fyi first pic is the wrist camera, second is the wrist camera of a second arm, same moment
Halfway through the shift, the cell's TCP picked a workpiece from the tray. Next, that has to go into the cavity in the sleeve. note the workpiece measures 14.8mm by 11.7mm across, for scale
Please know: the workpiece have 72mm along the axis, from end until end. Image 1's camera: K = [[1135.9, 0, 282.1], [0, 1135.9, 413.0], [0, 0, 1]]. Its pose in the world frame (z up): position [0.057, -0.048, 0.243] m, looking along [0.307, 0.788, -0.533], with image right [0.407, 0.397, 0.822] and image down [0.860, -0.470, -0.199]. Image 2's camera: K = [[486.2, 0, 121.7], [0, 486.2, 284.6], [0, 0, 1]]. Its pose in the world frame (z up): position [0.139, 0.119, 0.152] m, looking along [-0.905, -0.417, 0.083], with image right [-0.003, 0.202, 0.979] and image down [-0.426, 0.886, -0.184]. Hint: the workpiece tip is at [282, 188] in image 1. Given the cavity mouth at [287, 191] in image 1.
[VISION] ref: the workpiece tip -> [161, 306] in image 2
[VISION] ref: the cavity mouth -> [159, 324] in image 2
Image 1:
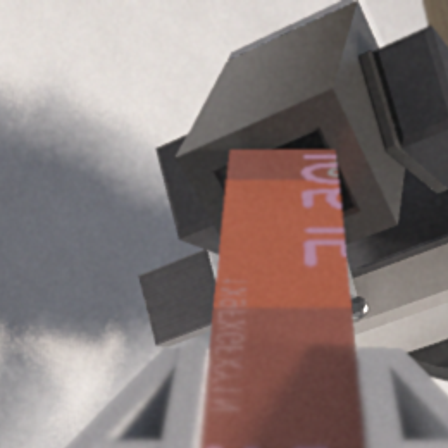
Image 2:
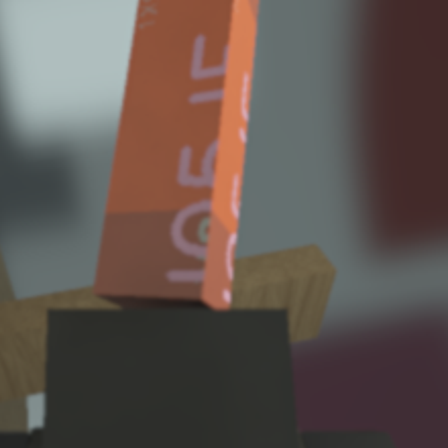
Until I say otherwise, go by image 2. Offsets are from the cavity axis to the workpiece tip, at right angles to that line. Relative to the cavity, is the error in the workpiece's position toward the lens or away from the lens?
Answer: Away from the lens
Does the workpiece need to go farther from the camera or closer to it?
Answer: Closer to the camera, by 2 mm.
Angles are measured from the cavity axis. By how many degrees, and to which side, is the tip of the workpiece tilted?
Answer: 8° to the left
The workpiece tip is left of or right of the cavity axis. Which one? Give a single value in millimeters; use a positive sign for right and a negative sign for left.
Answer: 0
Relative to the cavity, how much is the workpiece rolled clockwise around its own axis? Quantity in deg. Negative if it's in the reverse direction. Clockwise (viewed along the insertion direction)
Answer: +27
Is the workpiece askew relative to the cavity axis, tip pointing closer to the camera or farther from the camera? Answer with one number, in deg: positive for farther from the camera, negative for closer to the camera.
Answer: +1
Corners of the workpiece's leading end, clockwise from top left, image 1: [230, 149], [335, 149], [333, 226], [232, 226]
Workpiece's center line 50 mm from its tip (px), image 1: [282, 373]
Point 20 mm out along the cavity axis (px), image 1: [266, 255]
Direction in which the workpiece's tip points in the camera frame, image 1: [0.00, -0.56, 0.83]
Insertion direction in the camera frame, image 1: [0.14, -0.58, 0.80]
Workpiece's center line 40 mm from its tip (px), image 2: [194, 45]
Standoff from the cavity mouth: 3 mm
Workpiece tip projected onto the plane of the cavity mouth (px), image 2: [162, 326]
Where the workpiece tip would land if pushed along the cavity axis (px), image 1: [285, 180]
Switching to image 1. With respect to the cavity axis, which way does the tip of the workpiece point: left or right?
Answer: Left
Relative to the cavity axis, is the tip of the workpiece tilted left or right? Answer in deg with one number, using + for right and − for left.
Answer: -7
